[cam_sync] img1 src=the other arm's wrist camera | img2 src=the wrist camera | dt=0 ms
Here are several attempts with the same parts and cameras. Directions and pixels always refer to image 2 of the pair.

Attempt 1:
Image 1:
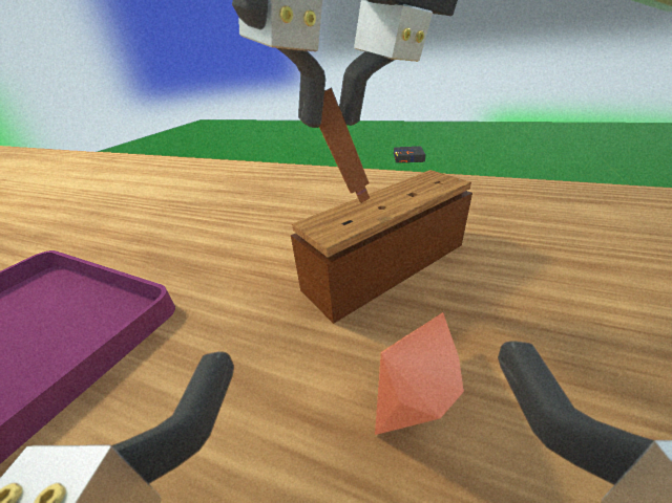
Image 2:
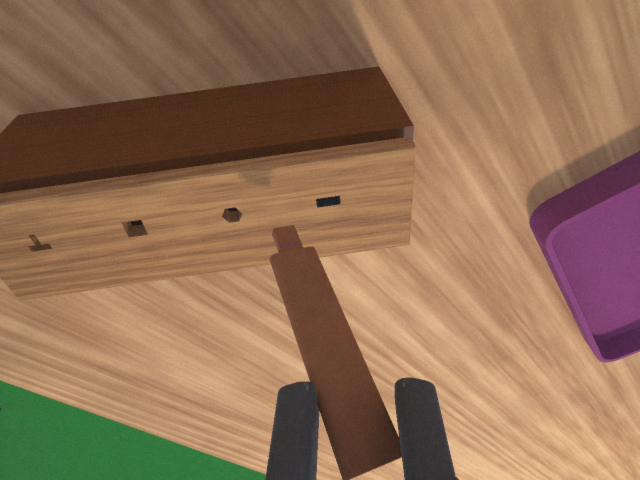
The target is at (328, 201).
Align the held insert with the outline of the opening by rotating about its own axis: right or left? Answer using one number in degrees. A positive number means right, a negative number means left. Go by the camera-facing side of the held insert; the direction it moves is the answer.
-14
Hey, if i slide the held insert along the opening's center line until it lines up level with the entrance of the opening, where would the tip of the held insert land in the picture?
(281, 207)
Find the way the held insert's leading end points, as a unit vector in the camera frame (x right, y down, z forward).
[-0.35, -0.80, 0.49]

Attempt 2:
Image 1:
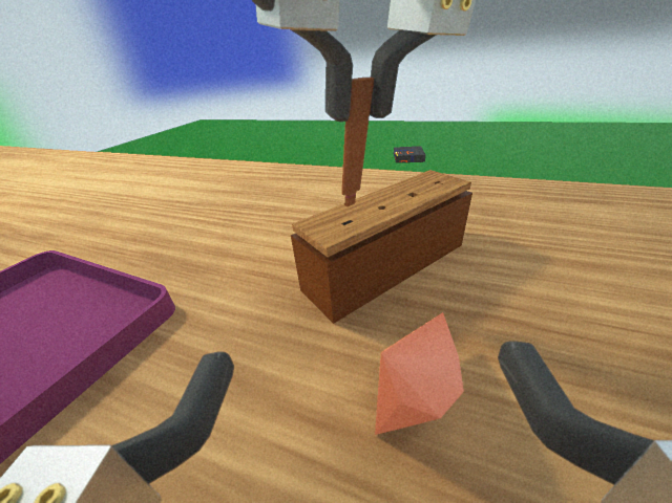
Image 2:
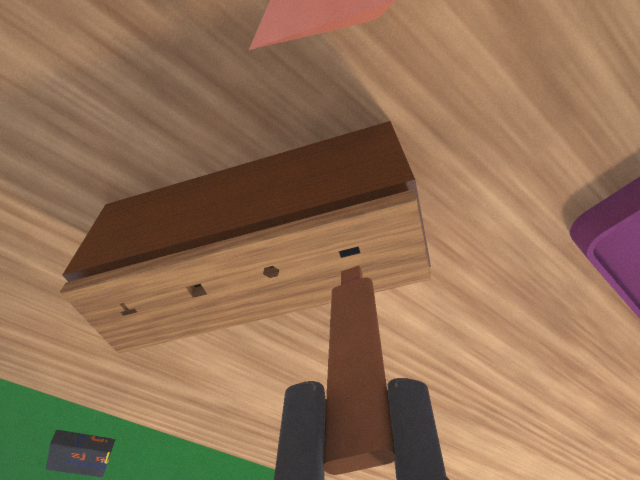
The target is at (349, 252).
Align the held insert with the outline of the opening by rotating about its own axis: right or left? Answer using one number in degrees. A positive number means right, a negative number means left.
8
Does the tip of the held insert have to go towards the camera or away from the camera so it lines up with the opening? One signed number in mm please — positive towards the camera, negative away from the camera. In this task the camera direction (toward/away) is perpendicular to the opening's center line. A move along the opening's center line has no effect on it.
-2.8
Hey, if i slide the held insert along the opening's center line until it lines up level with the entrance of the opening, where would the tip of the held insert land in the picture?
(347, 244)
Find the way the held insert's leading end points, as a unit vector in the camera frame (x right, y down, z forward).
[0.04, -0.53, 0.85]

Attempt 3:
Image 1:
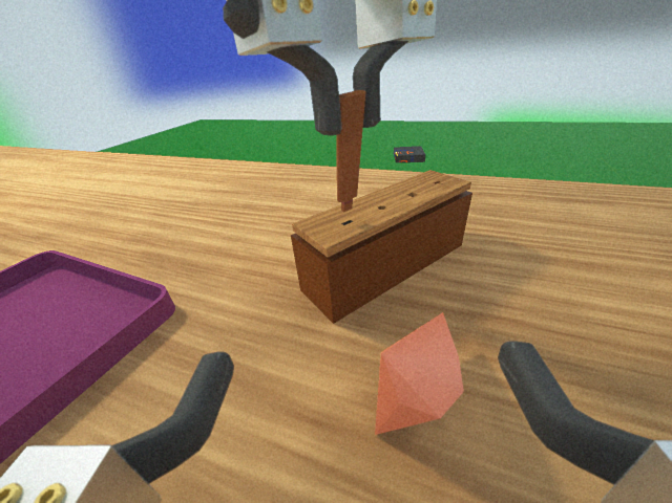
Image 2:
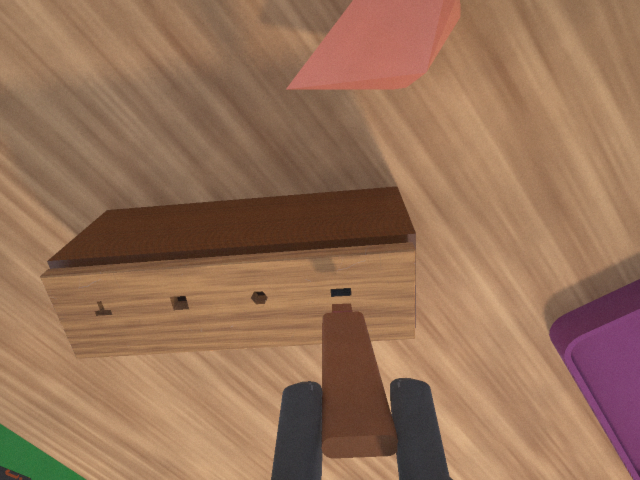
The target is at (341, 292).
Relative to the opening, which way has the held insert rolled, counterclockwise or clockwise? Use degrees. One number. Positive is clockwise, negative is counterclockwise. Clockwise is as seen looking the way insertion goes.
3
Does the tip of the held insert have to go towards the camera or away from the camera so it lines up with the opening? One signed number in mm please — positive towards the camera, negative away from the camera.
-0.1
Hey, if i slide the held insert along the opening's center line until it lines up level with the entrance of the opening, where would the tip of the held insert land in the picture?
(341, 292)
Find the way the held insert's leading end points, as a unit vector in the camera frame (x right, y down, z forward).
[-0.01, -0.27, 0.96]

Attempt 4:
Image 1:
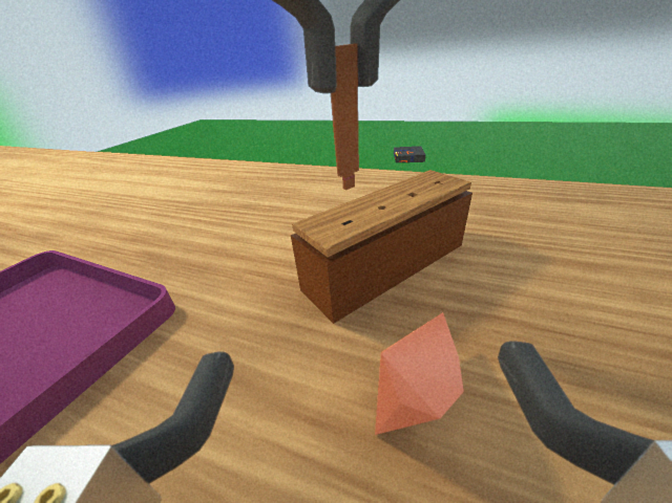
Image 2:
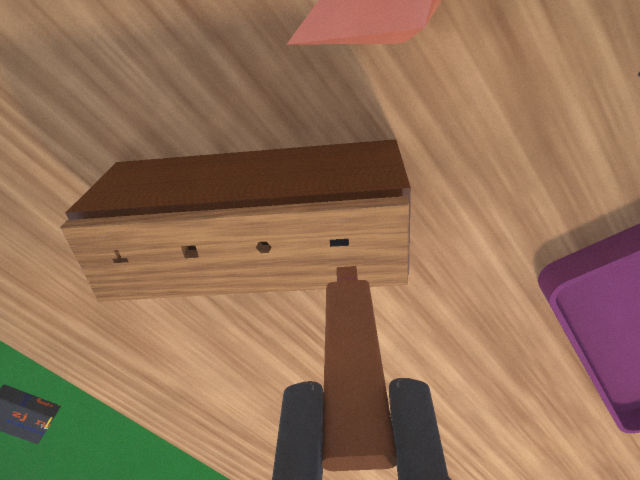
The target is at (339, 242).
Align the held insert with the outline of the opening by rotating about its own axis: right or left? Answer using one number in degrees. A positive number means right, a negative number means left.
0
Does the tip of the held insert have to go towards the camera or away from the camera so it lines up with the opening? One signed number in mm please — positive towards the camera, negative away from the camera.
-5.9
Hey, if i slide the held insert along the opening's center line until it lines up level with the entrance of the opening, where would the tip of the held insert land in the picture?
(345, 226)
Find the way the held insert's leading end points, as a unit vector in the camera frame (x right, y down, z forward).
[0.01, -0.54, 0.84]

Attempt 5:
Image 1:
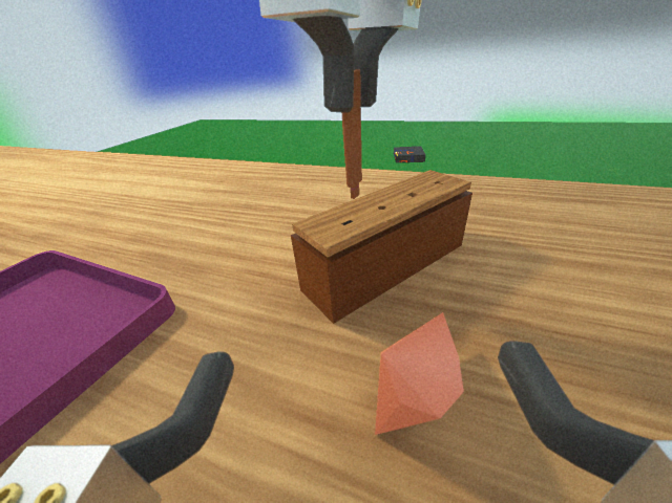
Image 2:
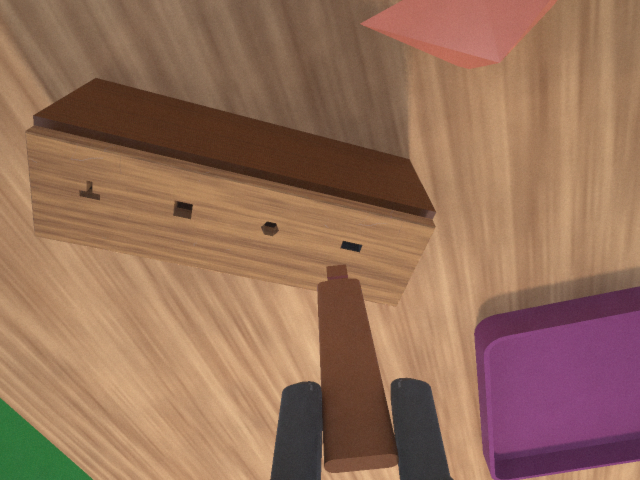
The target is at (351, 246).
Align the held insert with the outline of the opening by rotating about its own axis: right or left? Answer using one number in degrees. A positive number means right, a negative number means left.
21
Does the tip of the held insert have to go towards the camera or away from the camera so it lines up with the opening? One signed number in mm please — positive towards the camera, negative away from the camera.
-2.4
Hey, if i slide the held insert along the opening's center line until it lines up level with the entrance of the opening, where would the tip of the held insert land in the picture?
(333, 241)
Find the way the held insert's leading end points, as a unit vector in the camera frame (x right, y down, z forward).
[-0.05, -0.55, 0.83]

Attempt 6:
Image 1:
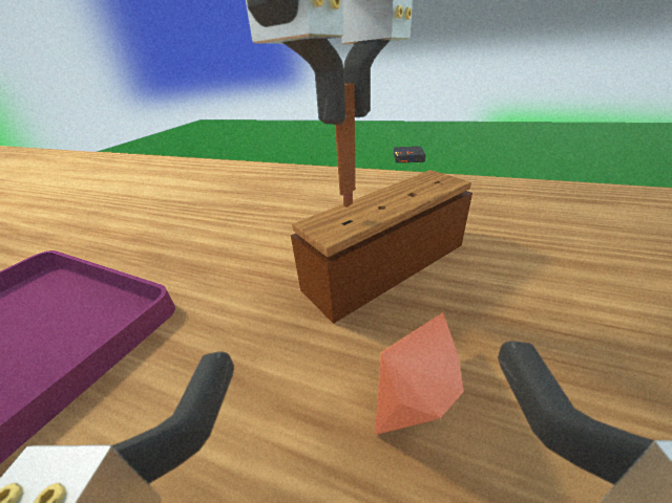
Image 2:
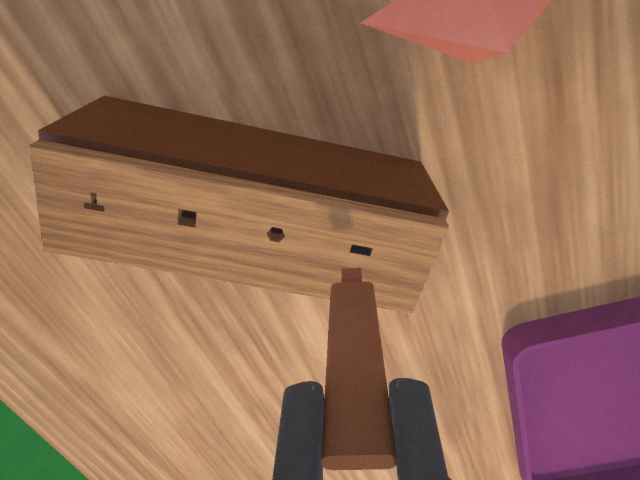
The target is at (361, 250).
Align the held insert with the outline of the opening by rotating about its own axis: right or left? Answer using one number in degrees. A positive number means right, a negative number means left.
18
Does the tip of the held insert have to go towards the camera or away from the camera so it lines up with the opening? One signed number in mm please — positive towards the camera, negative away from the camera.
0.9
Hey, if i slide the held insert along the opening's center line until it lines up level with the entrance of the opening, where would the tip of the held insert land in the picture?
(349, 254)
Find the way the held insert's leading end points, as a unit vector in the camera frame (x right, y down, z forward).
[0.04, -0.53, 0.85]
